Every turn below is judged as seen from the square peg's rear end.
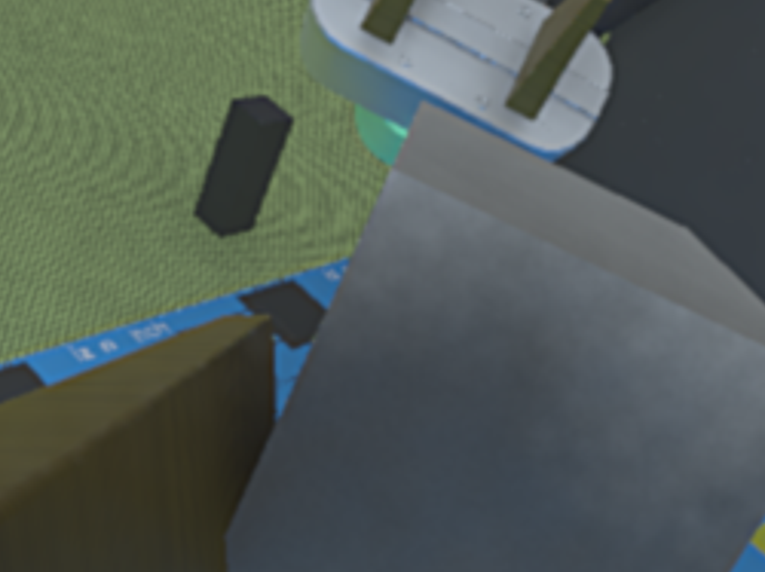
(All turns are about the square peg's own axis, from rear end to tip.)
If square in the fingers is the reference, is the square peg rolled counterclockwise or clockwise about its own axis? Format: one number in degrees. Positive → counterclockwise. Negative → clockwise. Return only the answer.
-25
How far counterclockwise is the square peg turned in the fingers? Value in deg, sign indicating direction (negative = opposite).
-25
